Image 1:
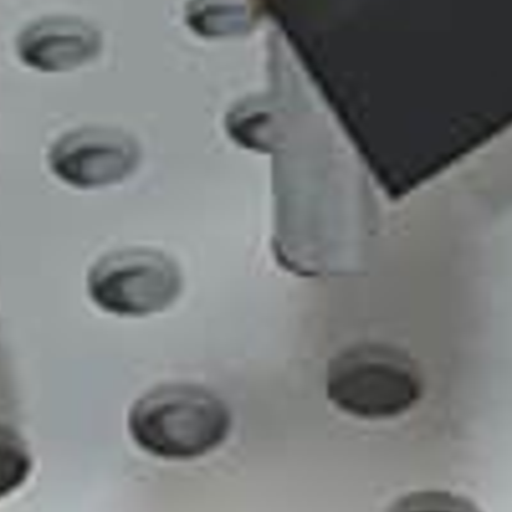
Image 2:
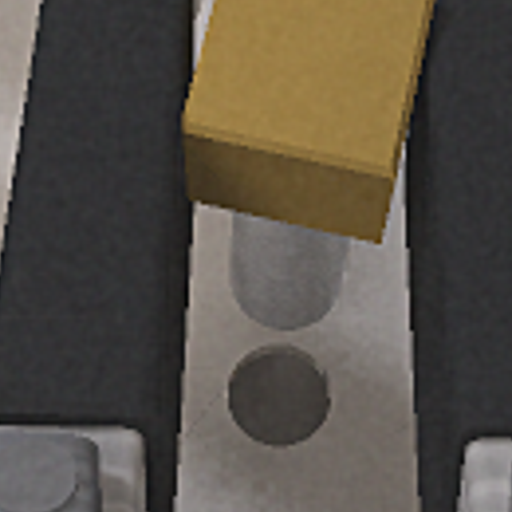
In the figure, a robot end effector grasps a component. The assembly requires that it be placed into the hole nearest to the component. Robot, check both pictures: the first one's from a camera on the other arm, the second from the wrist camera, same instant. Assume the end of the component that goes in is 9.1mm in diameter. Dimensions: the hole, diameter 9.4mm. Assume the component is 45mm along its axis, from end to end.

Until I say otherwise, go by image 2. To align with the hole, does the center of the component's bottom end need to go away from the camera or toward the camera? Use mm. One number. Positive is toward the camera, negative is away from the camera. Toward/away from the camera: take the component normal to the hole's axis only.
4.5
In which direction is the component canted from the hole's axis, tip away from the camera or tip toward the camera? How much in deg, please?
0 deg
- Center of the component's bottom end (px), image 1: [326, 248]
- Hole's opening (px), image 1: [373, 379]
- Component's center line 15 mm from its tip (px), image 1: [322, 119]
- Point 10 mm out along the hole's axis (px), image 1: [373, 303]
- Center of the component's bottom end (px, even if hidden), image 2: [285, 281]
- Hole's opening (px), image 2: [279, 394]
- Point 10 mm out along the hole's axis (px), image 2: [280, 363]
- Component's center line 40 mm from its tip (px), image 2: [307, 84]
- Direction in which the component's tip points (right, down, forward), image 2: [0.00, 0.44, 0.90]
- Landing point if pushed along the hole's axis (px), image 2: [282, 346]
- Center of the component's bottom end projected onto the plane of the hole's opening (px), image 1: [328, 393]
